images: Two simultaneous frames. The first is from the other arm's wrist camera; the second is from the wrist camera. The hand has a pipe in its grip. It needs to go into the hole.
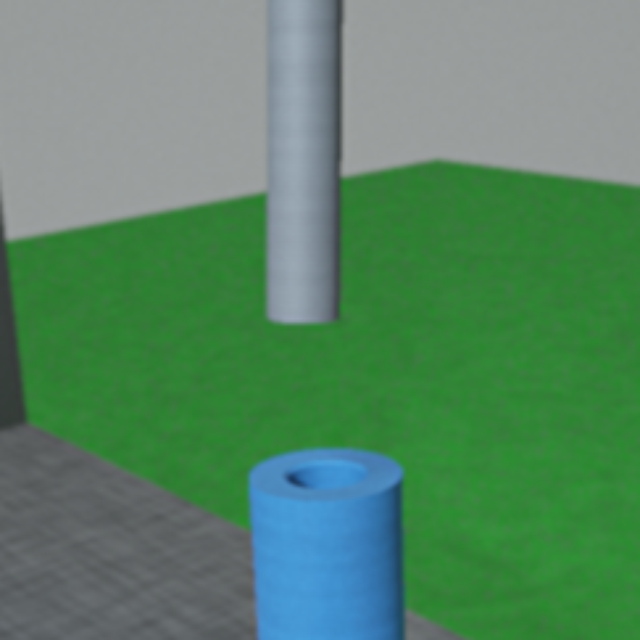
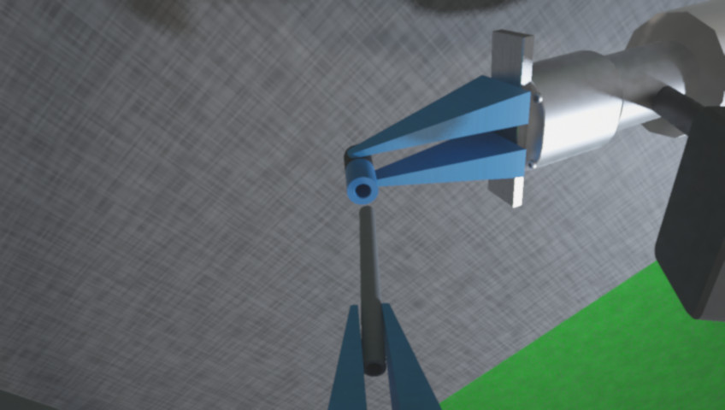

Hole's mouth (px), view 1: [325, 474]
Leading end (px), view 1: [303, 317]
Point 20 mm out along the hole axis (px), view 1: [316, 243]
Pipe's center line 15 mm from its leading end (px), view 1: [304, 132]
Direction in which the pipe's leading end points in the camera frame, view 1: [0.00, 0.97, 0.23]
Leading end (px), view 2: [366, 212]
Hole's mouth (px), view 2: [362, 191]
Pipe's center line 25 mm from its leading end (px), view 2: [368, 250]
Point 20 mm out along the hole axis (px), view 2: [367, 218]
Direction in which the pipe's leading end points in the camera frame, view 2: [-0.01, -0.50, 0.86]
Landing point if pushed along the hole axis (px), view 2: [364, 193]
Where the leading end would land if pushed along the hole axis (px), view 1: [310, 476]

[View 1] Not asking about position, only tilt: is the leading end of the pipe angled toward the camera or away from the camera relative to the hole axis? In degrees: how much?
4 degrees toward

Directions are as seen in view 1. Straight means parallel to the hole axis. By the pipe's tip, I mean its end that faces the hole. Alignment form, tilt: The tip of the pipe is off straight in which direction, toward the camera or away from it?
The tip is off straight by 4° toward the camera.

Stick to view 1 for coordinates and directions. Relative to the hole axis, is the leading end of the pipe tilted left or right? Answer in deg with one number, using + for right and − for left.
-3

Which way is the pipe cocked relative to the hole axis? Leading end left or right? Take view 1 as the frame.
Left

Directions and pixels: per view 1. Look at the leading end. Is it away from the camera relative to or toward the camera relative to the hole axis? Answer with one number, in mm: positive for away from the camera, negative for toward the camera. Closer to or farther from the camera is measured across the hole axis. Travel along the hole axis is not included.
0

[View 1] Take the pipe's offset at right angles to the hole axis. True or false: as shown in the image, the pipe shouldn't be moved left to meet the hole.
True

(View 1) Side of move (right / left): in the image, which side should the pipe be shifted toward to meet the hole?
Right
